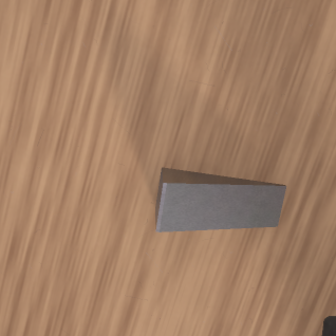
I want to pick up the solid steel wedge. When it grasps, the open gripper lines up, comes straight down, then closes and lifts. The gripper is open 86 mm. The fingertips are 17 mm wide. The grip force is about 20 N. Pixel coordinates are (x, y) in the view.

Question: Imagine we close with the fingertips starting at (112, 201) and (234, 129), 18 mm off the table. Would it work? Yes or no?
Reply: No
